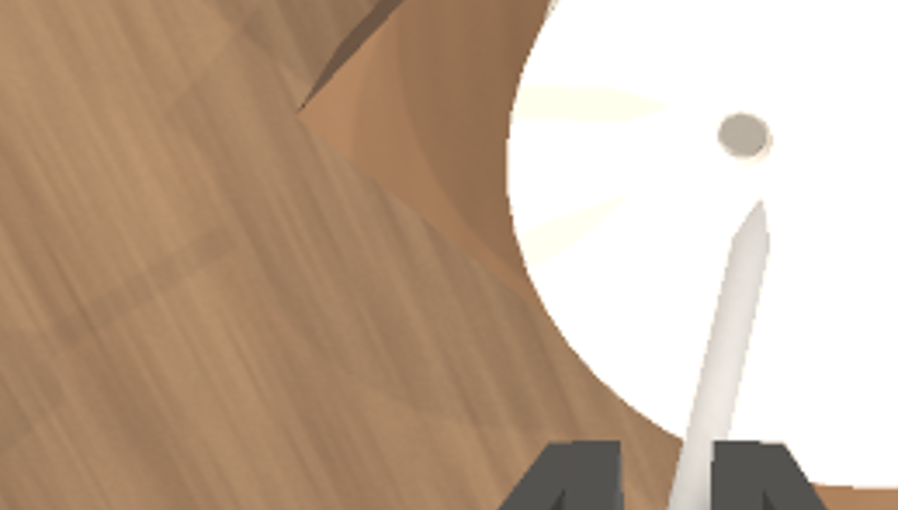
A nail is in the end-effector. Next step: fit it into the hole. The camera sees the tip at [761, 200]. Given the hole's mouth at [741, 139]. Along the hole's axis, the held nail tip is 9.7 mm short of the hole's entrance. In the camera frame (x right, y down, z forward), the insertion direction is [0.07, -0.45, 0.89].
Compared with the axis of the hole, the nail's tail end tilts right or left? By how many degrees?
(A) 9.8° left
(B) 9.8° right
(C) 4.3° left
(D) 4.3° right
C

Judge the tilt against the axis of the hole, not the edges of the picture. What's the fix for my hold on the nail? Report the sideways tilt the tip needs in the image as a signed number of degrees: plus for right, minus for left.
-4.3°

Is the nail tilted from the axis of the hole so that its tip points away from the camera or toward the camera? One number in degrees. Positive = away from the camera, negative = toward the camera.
-17.8

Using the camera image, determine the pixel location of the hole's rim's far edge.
[738, 161]

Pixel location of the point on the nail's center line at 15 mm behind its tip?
[726, 353]

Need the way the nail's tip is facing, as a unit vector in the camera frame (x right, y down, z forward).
[0.17, -0.69, 0.70]

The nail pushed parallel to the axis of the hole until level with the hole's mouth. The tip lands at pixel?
[768, 142]

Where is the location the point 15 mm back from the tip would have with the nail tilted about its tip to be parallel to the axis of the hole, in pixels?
[748, 307]
